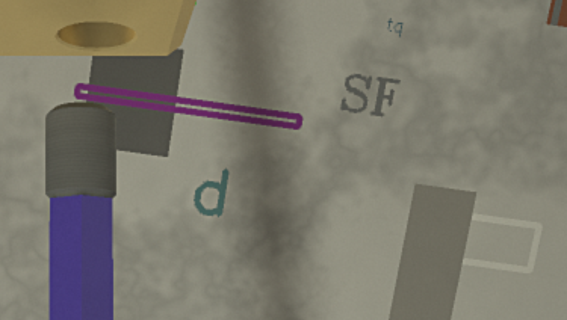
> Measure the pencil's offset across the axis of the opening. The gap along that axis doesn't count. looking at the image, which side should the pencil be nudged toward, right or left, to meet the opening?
right

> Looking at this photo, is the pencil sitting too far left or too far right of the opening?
It's sitting too far left.

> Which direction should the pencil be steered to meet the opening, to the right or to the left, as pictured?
It should be steered to the right.

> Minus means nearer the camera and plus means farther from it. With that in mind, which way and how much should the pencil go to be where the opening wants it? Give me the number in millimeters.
-4.9 mm

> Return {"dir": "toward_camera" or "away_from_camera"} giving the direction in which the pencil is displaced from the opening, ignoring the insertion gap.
{"dir": "away_from_camera"}

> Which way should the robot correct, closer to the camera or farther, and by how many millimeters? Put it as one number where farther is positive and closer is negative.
-4.9 mm

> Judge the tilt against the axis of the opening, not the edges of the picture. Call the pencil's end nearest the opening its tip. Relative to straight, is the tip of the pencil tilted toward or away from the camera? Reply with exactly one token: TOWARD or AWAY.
AWAY
